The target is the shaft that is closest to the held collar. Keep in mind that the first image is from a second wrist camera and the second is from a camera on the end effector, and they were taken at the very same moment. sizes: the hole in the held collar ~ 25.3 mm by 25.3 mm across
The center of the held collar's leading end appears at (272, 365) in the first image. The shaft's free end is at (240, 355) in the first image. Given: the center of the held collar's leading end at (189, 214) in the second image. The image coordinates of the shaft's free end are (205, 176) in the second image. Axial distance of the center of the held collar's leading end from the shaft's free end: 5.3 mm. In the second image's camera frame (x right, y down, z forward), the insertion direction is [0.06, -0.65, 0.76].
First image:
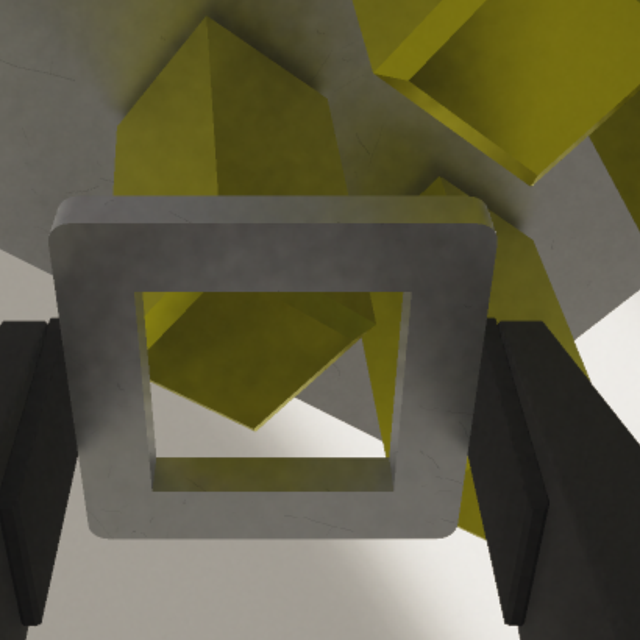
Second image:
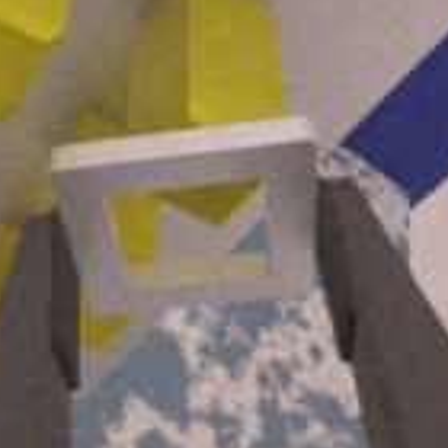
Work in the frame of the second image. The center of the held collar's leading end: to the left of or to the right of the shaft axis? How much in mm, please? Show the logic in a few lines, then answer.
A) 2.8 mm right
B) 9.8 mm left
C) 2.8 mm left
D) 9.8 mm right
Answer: Leading end at (189, 214), shaft at (205, 176)
Gap along the axis ≈ 5.3 mm
Pushed straight on, it lands at (189, 193)
Its miss has a component of 16.3 px to the left
Scale that way ≈ 5.89 px/mm
Offset = 16.3 / 5.89 = 2.8 mm
=> C
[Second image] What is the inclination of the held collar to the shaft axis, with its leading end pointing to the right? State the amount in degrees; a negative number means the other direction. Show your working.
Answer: Leading end at (189, 214)
10 mm back along its center line: (195, 262)
If it were straight, that would be at (189, 257)
The difference has a component of 5.4 px to the right
At about 6.32 px/mm, that's 5.4 / 6.32 = 0.9 mm
Its tail end leans asin(0.9 / 10) = 5° that way, so its leading end points to the left
=> -5
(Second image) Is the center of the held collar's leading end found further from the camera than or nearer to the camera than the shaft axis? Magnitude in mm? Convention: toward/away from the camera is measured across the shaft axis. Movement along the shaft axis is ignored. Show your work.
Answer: The second image: leading end at (189, 214), shaft at (205, 176)
The first image: leading end at (272, 365), shaft at (240, 355)
Let g be the gap along the axis, d the offset away from the second image's camera, and s the offset to the right in the second image
s ≈ -2.8 mm
In the second image it looks 6.2 mm out along the axis: 0.65 g + 0.76 d + 0.01 s = 6.2
In the first image it looks 1.3 mm out along the axis: 0.7 g - 0.7 d - 0.08 s = 1.3
Solving: g = 5.2 mm, d = 3.7 mm
=> 3.7 mm further
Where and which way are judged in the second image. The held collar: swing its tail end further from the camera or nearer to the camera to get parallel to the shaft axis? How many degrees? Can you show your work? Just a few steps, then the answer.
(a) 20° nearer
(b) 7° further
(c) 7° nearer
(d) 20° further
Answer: If it were straight, the held collar would be seen about 43° from end-on
It's seen about 50° from end-on
Its tail end leans 50 - 43 = 7° further from the camera, so its leading end points nearer to the camera
=> c
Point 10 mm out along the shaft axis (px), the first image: (246, 424)
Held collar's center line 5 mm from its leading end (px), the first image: (272, 397)
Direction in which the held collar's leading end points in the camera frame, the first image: [0.00, -0.57, 0.82]
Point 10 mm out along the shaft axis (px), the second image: (206, 217)
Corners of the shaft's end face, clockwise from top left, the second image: (191, 119), (278, 165), (218, 227), (135, 187)
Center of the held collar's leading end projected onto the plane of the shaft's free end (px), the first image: (269, 330)
